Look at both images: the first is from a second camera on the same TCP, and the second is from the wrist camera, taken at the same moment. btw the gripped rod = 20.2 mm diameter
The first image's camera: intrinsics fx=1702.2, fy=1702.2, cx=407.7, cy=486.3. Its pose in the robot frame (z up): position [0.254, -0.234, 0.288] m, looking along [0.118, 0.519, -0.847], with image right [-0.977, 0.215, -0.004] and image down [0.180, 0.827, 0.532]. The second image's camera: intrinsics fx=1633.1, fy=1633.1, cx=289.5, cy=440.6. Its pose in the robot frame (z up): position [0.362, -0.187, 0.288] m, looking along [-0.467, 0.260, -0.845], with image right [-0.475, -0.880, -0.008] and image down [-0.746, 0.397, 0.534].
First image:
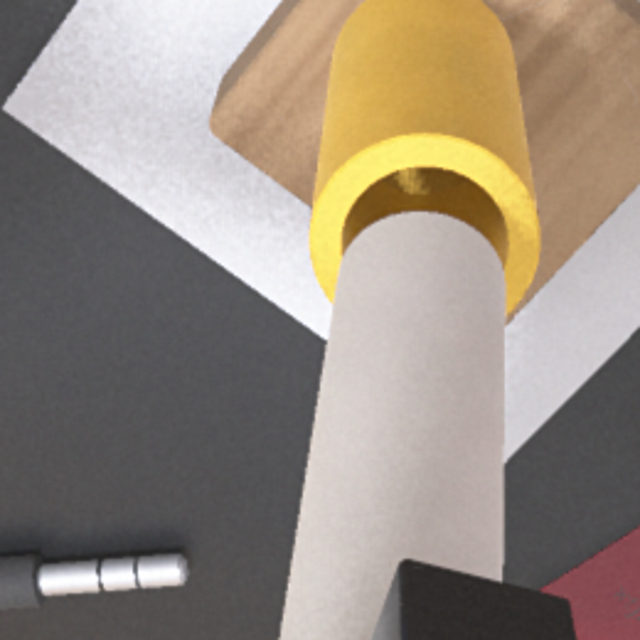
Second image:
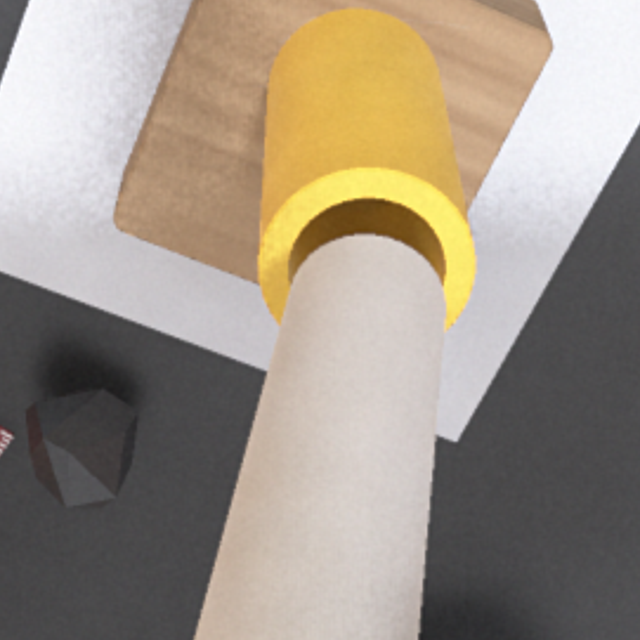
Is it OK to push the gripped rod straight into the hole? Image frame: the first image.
No. Swing the gripped rod's back end 3 degrees to the right and 6 degrees nearer to the camera, pivoting on its tip. Then push it straight in.
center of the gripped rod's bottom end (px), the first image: [421, 286]
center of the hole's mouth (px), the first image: [424, 245]
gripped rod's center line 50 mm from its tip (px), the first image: [398, 556]
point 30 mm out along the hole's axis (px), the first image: [425, 357]
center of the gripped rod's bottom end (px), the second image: [367, 307]
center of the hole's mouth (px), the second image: [366, 270]
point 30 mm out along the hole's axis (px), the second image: [374, 383]
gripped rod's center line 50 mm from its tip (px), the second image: [327, 527]
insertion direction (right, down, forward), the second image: [0.01, -0.53, 0.85]
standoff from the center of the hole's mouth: 11.3 mm
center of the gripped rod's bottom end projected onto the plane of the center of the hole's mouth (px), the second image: [364, 268]
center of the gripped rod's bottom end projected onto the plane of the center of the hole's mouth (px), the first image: [421, 247]
